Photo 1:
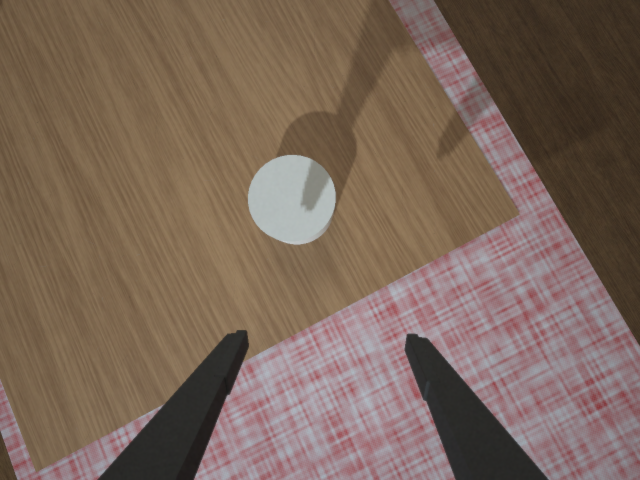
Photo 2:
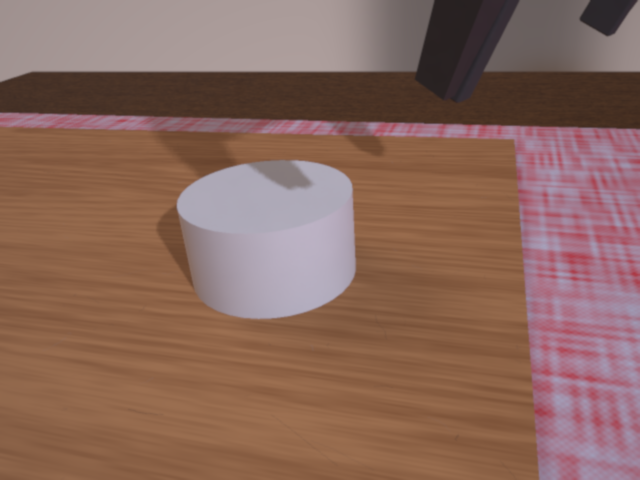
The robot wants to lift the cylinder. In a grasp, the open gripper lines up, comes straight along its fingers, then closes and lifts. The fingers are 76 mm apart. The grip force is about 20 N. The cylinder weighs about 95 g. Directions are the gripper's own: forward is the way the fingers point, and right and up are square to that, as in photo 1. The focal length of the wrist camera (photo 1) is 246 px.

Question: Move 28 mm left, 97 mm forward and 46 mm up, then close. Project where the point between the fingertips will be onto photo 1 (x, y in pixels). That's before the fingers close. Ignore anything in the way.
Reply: (292, 204)

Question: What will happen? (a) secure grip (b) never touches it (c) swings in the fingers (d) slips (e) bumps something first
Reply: a

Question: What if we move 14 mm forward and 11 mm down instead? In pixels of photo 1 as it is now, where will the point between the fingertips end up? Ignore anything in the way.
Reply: (326, 336)

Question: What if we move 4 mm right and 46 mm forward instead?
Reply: (332, 289)

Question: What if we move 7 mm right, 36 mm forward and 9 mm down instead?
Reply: (338, 310)

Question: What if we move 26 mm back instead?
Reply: (325, 387)
